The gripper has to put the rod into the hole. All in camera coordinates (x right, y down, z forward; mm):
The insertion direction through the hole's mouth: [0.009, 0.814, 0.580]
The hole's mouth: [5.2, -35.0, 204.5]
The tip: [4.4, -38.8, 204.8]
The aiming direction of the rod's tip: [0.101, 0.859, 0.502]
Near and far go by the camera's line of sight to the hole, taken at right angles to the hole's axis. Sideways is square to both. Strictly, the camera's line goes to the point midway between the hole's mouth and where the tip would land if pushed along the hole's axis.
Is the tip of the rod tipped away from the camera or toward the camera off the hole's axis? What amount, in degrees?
toward, 5 deg
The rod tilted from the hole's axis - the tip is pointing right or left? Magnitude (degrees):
right, 5 deg
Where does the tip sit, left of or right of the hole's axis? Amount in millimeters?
left, 0.8 mm
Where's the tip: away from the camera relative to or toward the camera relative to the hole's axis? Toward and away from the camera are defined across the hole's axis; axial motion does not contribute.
away
